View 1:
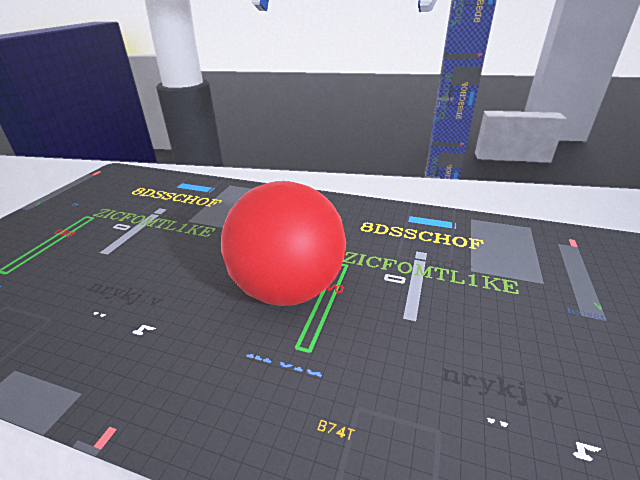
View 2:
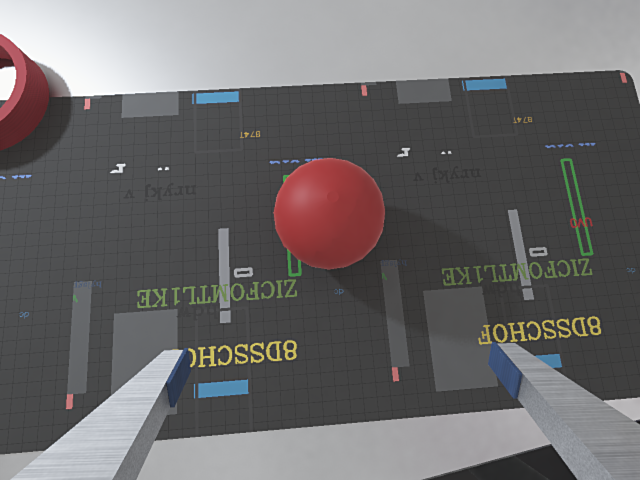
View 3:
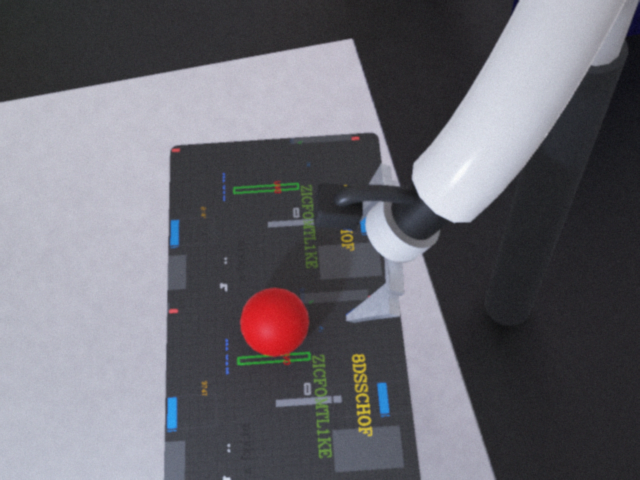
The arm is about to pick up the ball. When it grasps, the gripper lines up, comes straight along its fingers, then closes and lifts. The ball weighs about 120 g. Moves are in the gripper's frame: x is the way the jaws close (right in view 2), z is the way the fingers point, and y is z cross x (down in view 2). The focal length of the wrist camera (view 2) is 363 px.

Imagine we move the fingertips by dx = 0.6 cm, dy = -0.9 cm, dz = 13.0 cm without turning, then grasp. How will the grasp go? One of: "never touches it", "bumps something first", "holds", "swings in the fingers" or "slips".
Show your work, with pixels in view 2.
Open fingertips: [260, 219] and [405, 217]
Their height above the table: 4.2 cm
Way in: clear.
The fingers overlap it by 2.9 cm from their tips.
Width at the pads: 6.9 cm
Once gripped, the pads press on it about 15° from head-on.
Weight: about 120 g
Center of mass: [329, 214]
The pads can hold that.
Answer: holds
